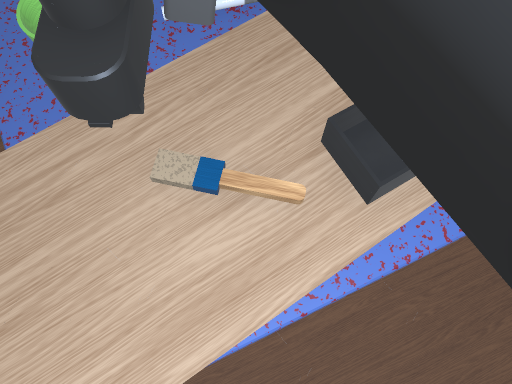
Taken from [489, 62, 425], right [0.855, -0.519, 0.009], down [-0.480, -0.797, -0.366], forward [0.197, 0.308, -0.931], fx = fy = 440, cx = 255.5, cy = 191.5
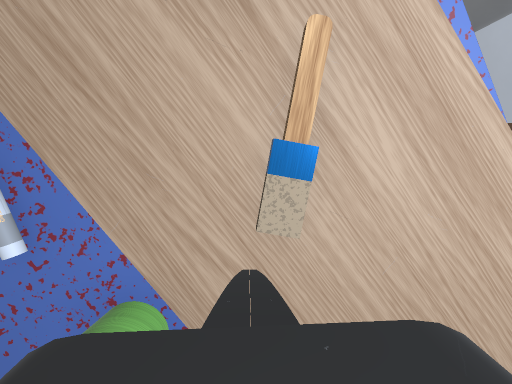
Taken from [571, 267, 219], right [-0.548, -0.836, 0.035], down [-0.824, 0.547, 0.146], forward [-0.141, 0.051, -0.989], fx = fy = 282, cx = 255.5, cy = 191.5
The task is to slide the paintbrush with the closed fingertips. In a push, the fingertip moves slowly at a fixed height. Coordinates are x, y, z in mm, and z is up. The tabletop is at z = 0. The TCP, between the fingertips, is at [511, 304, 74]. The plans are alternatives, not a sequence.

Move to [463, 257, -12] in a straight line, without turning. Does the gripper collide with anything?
Yes

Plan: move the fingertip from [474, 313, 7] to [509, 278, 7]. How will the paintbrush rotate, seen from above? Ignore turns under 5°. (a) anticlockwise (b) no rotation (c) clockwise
b
